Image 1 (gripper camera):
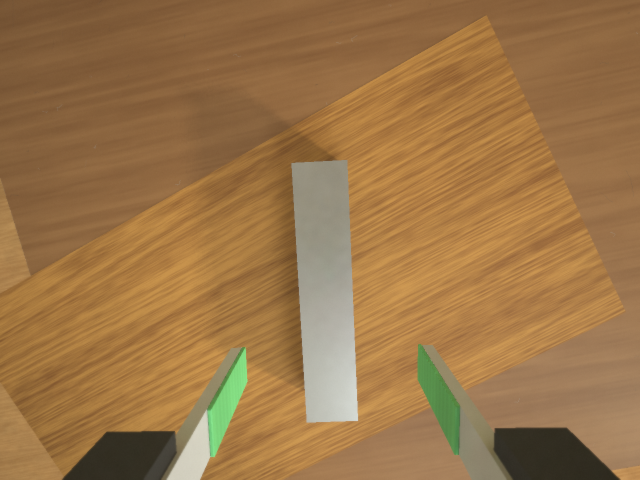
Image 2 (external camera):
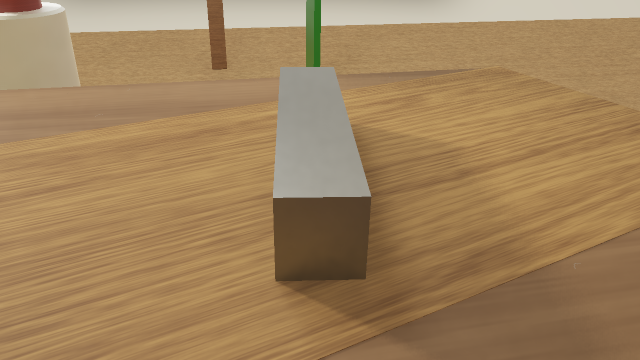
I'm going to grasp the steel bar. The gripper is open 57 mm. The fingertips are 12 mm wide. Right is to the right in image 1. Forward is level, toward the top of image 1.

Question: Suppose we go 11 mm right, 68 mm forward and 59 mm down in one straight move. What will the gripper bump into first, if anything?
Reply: Nothing
